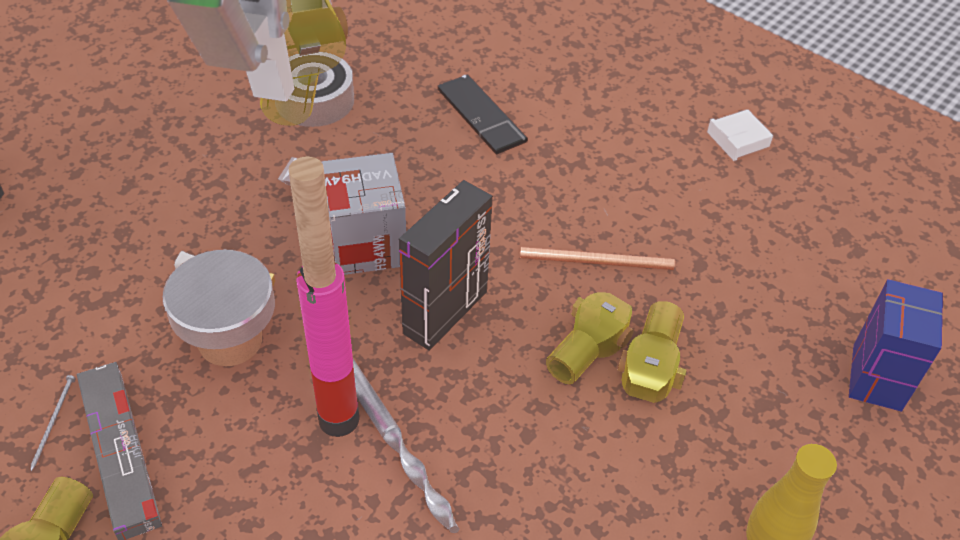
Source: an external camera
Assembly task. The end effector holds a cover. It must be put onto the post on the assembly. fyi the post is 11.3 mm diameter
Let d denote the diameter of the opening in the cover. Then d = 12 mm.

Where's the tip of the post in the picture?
(306, 168)
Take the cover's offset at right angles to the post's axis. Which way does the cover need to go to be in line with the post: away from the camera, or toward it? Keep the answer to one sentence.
It needs to go toward the camera.
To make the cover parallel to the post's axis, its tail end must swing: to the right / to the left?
left
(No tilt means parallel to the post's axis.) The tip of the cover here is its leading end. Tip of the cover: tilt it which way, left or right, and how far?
10° to the right
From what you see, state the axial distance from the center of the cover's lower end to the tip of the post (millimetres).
20
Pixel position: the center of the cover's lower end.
(286, 105)
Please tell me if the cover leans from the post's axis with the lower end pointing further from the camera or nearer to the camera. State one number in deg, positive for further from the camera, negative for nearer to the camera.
+12
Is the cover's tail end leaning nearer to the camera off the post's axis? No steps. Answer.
yes
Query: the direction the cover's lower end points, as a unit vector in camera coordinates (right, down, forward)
[-0.25, 0.49, 0.83]
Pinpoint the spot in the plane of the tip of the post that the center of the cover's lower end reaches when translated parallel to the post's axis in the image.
(293, 153)
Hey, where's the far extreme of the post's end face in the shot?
(304, 156)
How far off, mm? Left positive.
3 mm
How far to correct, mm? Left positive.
-3 mm
